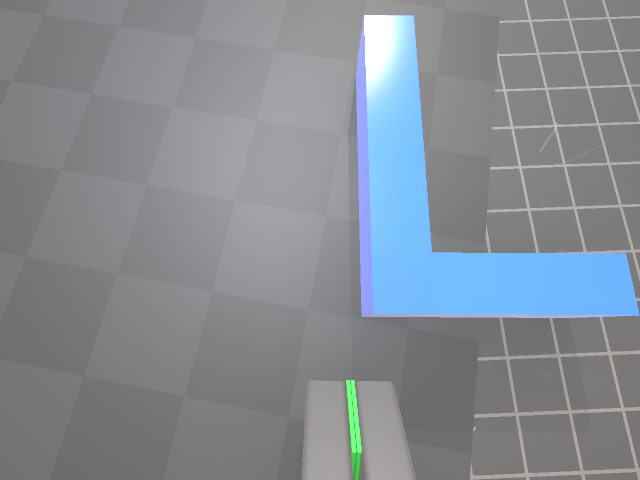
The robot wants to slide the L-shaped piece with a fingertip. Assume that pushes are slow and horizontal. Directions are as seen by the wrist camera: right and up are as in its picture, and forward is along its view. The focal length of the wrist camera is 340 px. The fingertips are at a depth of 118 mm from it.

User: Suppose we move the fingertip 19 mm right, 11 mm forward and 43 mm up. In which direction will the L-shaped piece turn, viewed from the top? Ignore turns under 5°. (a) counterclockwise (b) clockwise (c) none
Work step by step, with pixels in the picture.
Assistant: The push goes from (349, 401) to (397, 272).
In the picture, it goes mostly up.
The center of mass is at (426, 208).
The push's line passes through the center of mass.
Pushing up, through the center of mass, slides it with almost no turn.
Answer: c

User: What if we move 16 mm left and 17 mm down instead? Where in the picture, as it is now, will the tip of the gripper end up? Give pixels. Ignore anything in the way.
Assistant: (302, 450)
